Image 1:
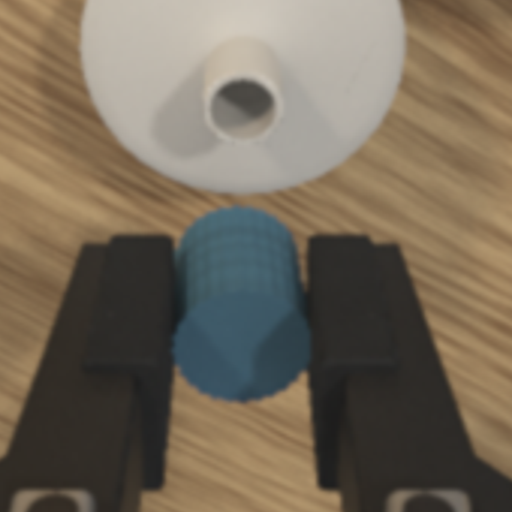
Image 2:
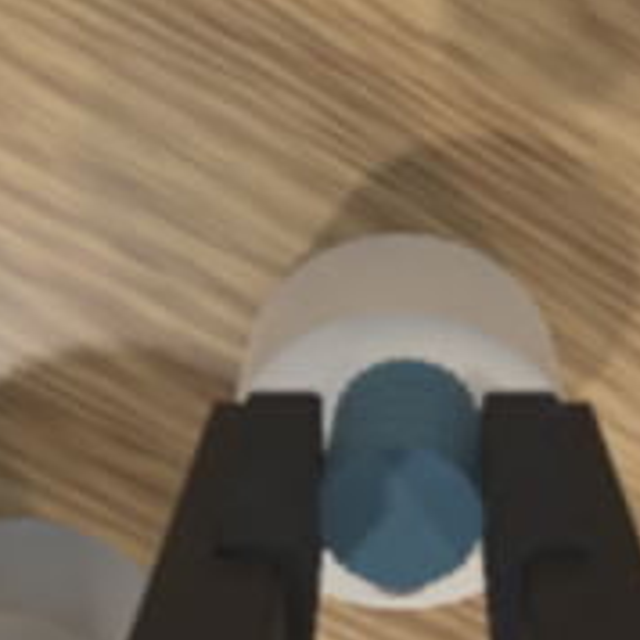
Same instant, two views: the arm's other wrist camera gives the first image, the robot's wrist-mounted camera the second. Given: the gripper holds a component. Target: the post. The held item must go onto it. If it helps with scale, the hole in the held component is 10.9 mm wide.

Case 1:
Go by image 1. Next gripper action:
Swing the component's tail end 2 deg to the left, pivoting on its leading end. Shift the component 0.8 mm to the right and 21.3 mm toward the viewer. Then push it straight on.
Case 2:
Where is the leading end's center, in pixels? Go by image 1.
(236, 259)
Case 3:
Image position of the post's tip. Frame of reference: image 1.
(243, 109)
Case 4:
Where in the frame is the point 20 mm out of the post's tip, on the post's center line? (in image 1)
(243, 183)
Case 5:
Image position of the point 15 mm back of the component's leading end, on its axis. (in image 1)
(241, 329)
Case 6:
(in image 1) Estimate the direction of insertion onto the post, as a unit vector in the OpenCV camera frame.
[0.00, -0.38, 0.92]
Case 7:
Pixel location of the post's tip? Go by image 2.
(399, 568)
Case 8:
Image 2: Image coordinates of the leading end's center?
(407, 423)
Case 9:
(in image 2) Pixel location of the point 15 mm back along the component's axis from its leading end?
(401, 499)
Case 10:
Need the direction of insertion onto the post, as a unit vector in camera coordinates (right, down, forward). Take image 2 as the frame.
[0.00, -0.38, 0.92]
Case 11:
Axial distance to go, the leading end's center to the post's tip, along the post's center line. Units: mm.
1.6 mm
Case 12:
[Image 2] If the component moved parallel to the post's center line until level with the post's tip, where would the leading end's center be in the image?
(407, 415)
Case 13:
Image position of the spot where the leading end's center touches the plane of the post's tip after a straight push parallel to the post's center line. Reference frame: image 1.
(236, 252)
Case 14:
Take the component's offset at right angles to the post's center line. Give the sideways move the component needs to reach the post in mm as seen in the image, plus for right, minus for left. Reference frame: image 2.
-0.9 mm
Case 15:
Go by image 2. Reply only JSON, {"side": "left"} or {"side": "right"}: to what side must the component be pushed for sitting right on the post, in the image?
{"side": "left"}
